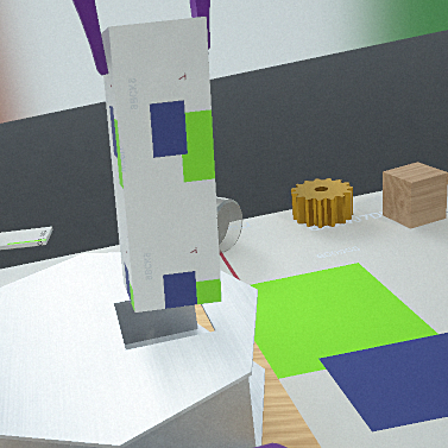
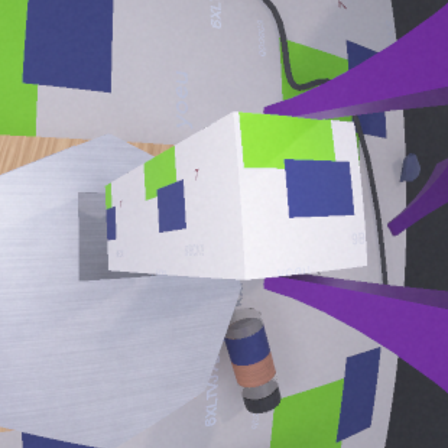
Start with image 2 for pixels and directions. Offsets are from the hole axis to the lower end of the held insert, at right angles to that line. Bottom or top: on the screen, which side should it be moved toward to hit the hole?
bottom
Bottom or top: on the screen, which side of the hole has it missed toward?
top
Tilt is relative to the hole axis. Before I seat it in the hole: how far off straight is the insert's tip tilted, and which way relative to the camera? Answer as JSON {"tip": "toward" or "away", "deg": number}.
{"tip": "away", "deg": 9}
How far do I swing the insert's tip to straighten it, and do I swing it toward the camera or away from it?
9°, toward the camera
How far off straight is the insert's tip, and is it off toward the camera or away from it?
9°, away from the camera
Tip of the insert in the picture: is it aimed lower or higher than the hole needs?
lower
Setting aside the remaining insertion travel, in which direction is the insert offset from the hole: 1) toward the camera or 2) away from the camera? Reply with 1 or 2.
2
